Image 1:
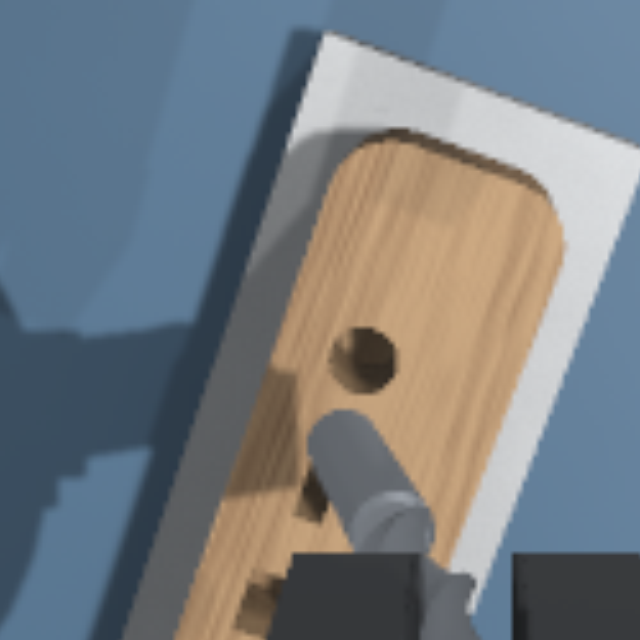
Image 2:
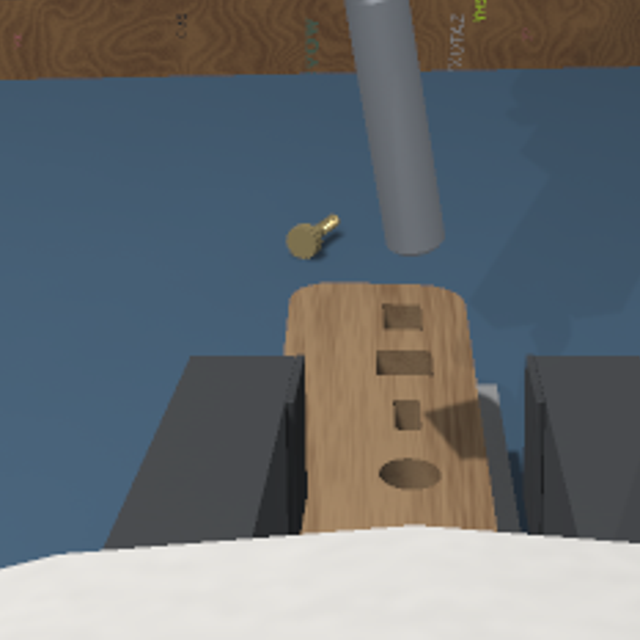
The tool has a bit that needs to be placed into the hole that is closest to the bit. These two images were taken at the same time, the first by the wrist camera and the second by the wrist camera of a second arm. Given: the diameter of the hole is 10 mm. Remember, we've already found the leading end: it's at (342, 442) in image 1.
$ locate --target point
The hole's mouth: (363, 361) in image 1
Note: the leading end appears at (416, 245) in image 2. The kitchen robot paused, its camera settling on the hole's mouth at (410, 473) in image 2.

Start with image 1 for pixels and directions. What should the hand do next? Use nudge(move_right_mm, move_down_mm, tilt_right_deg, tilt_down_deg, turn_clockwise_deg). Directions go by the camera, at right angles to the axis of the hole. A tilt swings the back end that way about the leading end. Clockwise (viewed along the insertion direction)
nudge(0.6, -2.8, -11, 0, 0)
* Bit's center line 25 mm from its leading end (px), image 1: (372, 495)
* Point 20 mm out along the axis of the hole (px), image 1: (355, 390)
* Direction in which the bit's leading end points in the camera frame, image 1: [-0.20, -0.25, 0.95]
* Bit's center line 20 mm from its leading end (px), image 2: (396, 123)
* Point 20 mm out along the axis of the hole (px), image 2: (415, 360)
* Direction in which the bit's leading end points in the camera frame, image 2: [0.15, 0.88, 0.45]
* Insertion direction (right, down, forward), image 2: [-0.04, 0.92, 0.39]
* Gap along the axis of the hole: 38.0 mm
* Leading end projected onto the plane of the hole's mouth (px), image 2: (407, 464)
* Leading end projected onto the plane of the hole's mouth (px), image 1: (359, 380)
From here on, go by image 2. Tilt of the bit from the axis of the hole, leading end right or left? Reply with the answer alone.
Right
